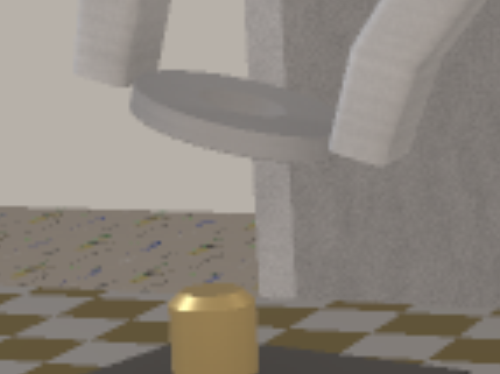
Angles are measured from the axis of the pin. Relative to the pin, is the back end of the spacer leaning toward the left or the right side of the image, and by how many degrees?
Toward the right side, 14.5 degrees
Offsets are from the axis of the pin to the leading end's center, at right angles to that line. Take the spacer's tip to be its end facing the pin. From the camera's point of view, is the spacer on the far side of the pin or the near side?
The far side
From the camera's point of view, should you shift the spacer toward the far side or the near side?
The near side
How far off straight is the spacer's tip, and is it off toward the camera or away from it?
6.3°, away from the camera
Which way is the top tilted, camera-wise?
Toward the camera.
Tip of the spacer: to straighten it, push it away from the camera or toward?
Toward
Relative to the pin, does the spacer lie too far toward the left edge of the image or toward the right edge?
It lies too far toward the right edge.
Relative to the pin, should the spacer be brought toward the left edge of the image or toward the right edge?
It should be brought toward the left edge.
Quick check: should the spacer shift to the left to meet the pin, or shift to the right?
It should shift to the left.
